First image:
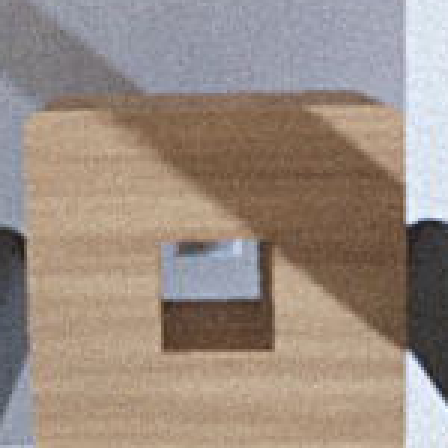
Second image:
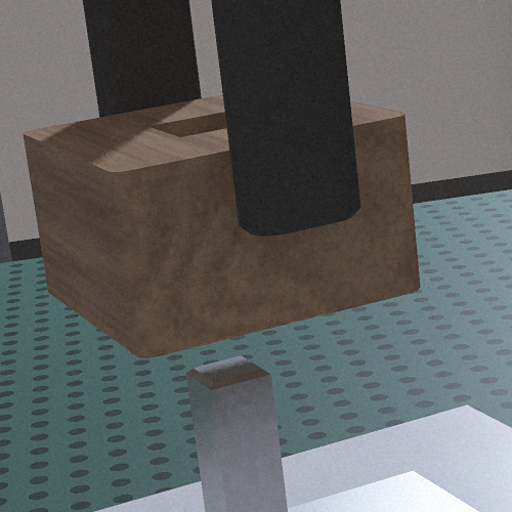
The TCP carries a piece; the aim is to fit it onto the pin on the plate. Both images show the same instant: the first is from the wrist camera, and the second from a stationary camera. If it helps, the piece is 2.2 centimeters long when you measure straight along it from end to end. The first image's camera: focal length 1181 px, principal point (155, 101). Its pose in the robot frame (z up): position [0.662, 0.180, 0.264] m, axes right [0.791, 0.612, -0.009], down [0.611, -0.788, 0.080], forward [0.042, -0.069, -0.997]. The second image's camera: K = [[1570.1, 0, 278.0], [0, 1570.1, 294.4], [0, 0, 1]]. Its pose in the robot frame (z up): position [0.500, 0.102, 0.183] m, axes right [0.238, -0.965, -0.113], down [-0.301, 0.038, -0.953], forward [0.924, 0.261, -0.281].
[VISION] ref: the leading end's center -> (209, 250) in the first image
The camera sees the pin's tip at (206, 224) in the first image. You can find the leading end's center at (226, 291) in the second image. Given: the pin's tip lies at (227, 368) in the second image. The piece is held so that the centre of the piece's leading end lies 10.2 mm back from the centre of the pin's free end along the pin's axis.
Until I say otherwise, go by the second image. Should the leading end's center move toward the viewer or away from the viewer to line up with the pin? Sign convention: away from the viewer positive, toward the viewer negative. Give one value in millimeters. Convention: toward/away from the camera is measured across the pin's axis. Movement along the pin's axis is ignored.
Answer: 0
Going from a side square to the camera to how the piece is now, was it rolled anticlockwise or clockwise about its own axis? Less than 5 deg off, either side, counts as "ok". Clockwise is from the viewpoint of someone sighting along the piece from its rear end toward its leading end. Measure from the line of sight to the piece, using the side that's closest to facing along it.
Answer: anticlockwise
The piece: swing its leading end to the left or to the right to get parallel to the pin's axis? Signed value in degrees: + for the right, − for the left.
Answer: 0
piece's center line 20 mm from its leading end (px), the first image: (216, 292)
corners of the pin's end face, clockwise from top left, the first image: (178, 197), (233, 196), (234, 250), (179, 251)
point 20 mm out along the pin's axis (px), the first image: (212, 258)
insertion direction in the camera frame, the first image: [0.01, -0.08, 1.00]
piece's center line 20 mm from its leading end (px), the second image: (207, 137)
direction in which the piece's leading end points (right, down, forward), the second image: [0.11, 0.95, 0.28]
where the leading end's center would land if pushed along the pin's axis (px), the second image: (236, 365)
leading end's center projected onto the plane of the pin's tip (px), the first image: (206, 234)
